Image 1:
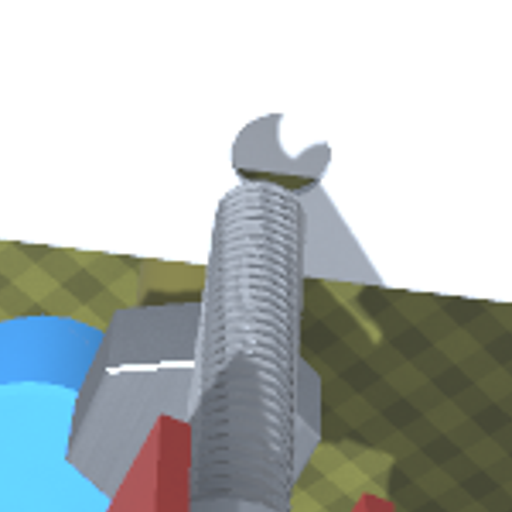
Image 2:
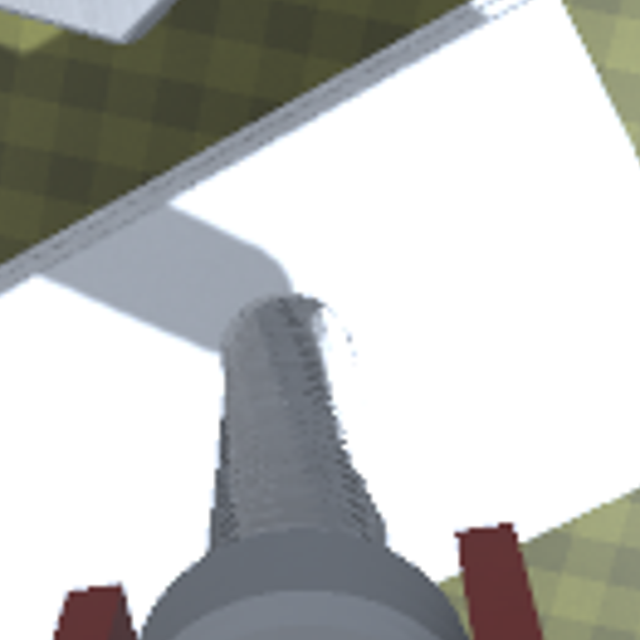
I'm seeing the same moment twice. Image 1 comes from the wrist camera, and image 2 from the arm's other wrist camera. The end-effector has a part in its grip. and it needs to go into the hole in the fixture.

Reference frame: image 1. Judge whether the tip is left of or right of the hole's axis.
left

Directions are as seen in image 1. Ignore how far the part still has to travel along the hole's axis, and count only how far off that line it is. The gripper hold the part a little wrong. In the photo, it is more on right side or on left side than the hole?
Left side

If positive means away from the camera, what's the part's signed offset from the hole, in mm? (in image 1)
+2 mm

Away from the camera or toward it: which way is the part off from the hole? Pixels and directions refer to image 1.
away

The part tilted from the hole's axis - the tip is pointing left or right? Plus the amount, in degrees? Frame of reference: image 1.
1.5° right

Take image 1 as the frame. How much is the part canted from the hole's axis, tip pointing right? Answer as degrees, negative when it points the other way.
1.5

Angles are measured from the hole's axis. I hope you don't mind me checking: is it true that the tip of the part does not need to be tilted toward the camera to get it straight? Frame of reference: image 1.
No

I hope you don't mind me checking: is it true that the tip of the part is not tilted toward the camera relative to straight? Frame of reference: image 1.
Yes

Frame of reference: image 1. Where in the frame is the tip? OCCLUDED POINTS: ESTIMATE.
(259,218)

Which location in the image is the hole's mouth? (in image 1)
(280,156)

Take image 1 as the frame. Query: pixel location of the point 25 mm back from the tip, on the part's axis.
(249,330)

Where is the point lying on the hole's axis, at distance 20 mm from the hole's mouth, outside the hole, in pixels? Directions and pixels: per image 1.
(278,244)

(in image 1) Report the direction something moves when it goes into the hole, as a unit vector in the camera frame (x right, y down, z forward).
[0.04, -0.61, 0.79]

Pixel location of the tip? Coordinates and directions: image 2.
(290,357)

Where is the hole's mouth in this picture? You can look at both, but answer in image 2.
(286,357)

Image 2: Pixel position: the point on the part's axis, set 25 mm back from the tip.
(293,444)

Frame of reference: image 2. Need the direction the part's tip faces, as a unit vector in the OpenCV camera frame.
[0.03, -0.34, 0.94]

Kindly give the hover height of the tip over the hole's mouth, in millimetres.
12

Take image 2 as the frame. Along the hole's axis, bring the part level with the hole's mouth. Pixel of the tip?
(295,329)

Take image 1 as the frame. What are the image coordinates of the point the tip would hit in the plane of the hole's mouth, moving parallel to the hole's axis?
(262,167)

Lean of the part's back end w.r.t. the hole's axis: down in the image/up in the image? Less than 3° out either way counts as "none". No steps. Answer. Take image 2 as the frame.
none

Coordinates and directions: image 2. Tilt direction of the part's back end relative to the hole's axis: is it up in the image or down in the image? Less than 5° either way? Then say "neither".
neither
